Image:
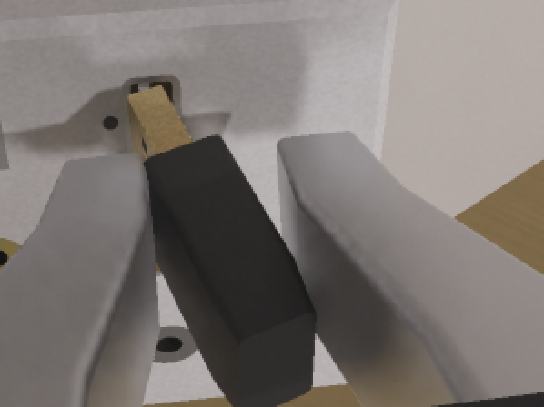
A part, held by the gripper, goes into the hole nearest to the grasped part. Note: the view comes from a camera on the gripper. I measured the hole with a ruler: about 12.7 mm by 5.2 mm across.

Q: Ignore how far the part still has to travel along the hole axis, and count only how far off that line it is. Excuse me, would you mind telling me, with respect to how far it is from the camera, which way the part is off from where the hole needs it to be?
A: Too near the camera

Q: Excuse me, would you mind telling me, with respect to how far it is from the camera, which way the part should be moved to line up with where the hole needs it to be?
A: Farther from the camera

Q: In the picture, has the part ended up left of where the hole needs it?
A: Yes

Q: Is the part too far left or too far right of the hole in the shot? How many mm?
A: Left, 0.9 mm

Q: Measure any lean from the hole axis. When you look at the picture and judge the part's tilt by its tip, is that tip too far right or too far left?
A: The tip is too far left.

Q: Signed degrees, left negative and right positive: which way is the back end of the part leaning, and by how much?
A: +18°
